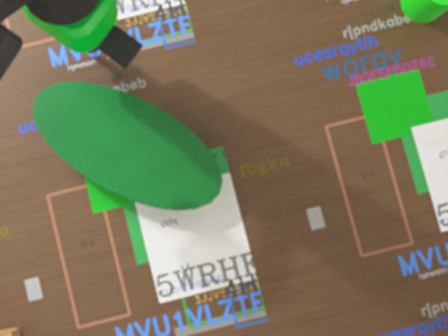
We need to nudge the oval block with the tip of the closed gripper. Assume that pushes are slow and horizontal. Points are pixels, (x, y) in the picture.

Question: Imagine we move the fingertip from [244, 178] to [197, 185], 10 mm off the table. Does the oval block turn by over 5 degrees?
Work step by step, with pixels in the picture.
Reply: In the picture, it goes mostly left.
The center of mass is at [127, 147].
The push's line passes below the center of mass.
Pushing left, below the center of mass, turns it clockwise.
Answer: Yes.
